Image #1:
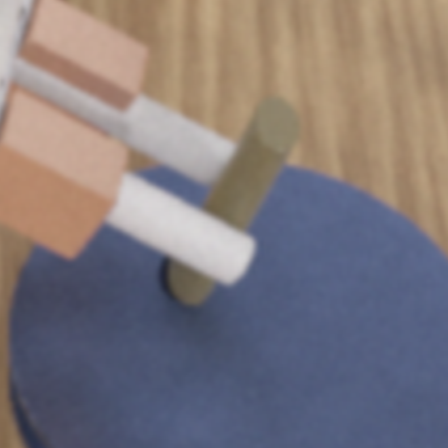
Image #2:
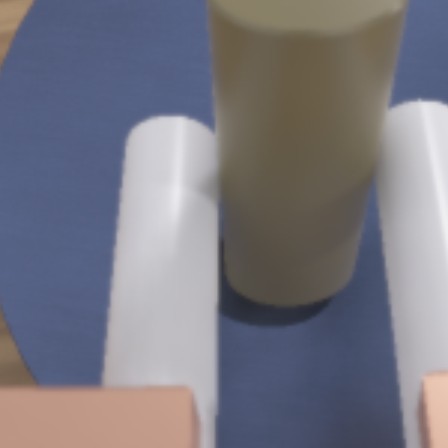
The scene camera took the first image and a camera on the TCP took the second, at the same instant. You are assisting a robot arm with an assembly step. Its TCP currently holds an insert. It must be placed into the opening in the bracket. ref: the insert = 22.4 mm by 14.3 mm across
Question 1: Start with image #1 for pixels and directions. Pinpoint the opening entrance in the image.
[187, 270]
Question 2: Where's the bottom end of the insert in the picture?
[190, 277]
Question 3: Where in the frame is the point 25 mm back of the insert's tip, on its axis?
[218, 227]
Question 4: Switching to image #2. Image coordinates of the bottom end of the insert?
[289, 269]
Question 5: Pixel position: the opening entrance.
[264, 277]
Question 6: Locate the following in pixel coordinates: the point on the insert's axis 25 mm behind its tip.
[294, 200]
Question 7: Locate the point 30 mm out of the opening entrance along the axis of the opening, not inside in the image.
[278, 249]
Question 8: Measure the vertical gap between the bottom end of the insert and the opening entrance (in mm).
2.1
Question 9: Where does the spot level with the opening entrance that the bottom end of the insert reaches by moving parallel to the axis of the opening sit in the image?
[288, 270]
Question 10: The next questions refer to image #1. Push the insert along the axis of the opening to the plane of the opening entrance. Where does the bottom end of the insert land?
[189, 281]
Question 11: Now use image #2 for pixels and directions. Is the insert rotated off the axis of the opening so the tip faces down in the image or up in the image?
down
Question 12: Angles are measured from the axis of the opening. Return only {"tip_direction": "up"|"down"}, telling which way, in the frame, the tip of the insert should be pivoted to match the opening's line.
{"tip_direction": "up"}
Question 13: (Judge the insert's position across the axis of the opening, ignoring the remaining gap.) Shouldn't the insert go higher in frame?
No
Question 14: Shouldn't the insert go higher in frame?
No
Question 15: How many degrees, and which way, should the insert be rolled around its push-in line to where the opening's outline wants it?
10° clockwise.
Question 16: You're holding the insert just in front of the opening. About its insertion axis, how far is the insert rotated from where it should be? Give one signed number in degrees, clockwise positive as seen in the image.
-10°
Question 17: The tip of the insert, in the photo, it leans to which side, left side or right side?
right
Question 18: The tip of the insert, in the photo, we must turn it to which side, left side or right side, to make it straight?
left
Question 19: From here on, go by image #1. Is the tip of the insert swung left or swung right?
It's swung left.
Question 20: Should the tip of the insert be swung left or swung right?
It should be swung right.
